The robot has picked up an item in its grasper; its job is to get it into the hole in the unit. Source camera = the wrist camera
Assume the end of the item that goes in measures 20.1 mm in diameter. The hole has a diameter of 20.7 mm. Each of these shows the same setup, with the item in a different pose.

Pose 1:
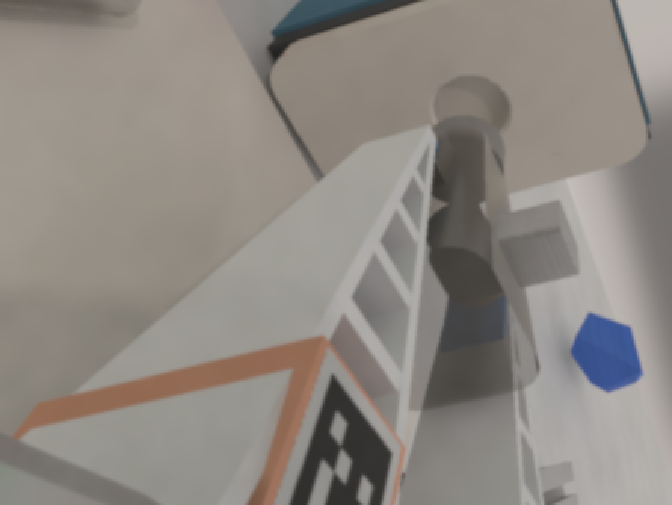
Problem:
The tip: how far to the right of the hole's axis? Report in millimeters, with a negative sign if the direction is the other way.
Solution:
0.2
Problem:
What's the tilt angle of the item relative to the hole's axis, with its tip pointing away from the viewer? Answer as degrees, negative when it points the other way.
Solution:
0
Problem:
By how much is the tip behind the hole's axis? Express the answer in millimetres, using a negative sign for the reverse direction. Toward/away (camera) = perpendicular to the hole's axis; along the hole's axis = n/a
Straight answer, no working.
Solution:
-0.1
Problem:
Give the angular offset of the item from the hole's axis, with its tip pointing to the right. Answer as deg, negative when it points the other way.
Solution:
0
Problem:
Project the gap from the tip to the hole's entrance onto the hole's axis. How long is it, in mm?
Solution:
18.1 mm

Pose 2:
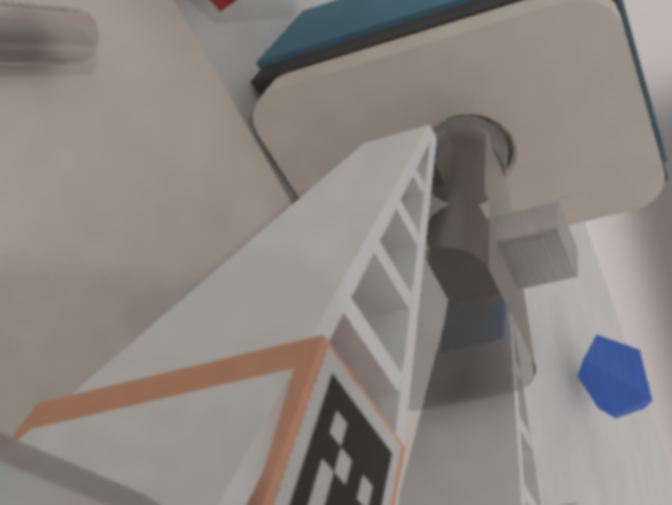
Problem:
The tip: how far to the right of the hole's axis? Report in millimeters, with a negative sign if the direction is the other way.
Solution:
-1.2
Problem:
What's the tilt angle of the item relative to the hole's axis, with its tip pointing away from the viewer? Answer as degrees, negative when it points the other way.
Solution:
0
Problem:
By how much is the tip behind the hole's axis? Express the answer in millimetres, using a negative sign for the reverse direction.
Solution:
-1.4
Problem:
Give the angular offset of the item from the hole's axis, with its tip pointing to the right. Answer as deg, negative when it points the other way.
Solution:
1
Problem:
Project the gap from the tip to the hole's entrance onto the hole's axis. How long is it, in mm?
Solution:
0.7 mm

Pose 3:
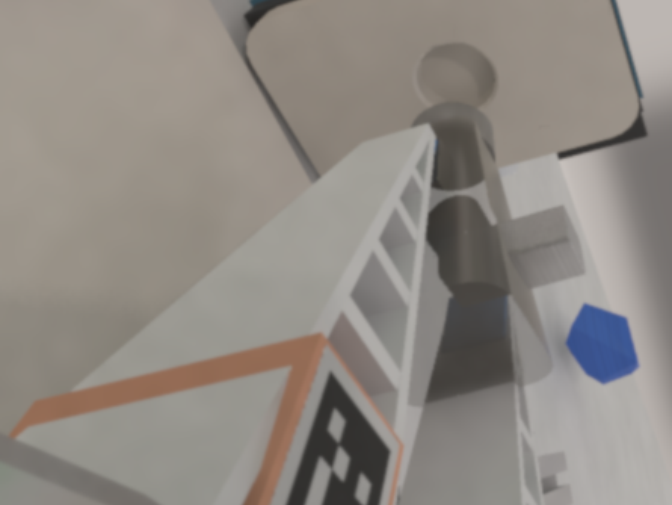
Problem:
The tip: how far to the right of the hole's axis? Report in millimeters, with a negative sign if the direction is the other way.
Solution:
2.0
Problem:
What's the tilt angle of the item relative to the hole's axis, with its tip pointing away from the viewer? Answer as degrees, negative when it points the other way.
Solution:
-8
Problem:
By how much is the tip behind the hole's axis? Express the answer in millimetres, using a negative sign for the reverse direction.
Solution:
4.6
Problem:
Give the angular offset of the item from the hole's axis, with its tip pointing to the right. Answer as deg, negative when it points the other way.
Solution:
-8
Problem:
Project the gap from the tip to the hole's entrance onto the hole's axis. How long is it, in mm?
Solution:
17.2 mm

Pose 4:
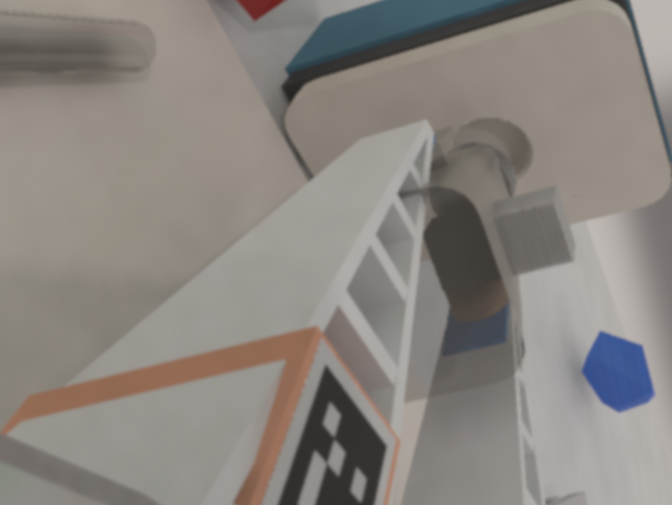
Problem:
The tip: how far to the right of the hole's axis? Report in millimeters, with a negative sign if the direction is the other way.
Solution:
-2.4
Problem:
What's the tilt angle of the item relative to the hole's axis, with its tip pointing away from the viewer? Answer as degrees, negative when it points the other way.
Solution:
16
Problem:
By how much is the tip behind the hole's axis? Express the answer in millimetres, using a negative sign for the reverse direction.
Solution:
1.5
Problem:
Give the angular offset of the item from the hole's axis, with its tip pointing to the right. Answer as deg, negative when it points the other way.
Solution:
7
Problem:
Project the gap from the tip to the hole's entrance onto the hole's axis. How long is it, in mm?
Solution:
9.8 mm

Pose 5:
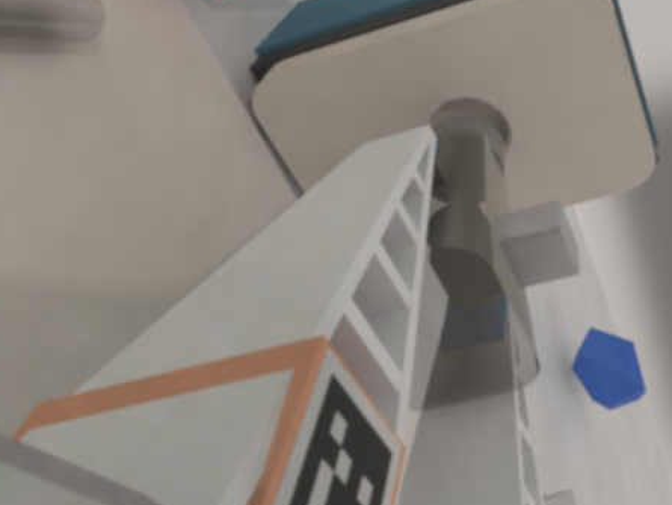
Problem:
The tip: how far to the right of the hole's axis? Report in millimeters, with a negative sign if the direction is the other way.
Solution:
0.0
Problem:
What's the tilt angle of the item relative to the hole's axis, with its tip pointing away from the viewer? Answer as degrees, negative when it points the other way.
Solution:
0
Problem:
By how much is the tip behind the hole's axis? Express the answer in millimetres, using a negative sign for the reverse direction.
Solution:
0.0
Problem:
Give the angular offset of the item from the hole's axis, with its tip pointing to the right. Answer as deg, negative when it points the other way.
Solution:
0
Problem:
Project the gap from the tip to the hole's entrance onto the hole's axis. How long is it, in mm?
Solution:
5.7 mm

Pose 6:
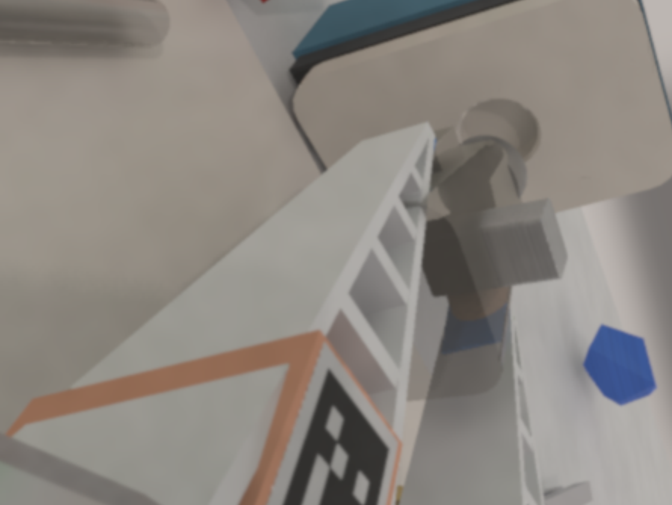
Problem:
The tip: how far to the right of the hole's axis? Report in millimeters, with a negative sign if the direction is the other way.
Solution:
-1.5
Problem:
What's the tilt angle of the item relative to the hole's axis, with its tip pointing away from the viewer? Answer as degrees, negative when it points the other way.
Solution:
10
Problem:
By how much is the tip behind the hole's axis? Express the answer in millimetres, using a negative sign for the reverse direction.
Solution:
2.8
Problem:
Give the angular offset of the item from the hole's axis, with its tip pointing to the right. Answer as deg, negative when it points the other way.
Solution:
13
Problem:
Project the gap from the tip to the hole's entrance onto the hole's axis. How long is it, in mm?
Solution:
12.5 mm

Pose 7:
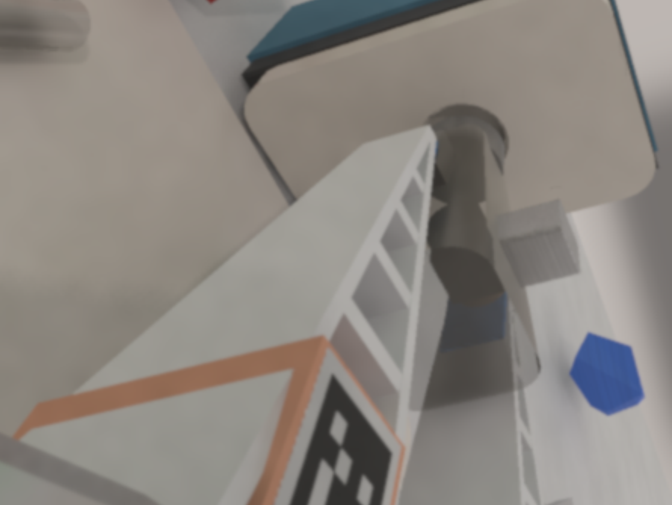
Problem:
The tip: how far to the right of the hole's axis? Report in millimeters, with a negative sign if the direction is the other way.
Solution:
0.3
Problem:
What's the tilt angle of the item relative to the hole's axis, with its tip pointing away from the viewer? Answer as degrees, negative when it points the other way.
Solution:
0
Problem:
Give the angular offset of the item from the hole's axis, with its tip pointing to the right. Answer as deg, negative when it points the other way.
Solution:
0
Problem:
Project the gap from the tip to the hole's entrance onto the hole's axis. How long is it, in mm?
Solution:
2.5 mm

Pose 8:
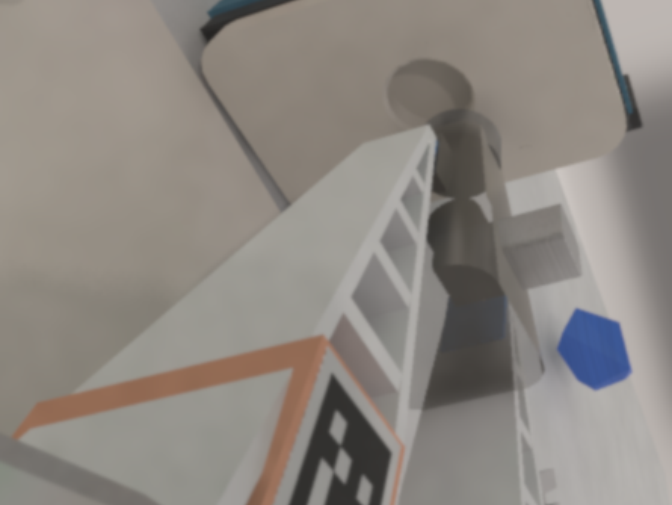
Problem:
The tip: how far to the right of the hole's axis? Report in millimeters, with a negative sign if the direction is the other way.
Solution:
9.6
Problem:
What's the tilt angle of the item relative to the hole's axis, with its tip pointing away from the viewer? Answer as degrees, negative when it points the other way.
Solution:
-3
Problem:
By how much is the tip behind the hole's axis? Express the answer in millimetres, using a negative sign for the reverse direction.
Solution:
6.9
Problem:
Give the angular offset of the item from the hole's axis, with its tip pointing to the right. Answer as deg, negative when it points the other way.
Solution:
-2
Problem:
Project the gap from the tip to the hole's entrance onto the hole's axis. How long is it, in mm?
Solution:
4.5 mm
